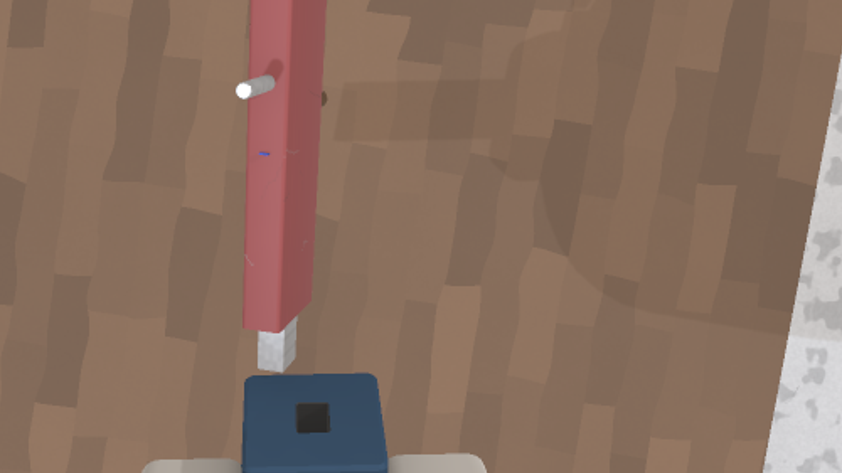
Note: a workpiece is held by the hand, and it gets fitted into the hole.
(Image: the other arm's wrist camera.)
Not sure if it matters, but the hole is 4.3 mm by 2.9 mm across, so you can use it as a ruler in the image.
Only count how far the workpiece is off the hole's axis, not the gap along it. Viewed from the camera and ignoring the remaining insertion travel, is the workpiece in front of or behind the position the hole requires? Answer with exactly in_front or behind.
behind

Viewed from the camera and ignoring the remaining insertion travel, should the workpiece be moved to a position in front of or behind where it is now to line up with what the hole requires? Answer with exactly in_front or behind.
in_front

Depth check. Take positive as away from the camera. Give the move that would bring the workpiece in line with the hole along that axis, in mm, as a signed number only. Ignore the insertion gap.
-7.7

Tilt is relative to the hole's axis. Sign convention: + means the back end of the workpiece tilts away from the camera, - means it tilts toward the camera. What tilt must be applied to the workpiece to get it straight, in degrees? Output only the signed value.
-14

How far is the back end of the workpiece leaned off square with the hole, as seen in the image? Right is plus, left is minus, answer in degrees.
3°

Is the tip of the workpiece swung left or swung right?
It's swung left.

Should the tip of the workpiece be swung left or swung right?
It should be swung right.

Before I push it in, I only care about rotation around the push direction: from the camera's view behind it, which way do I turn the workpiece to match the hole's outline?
Counterclockwise

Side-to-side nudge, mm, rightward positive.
3.4 mm

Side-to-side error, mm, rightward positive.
-3.4 mm
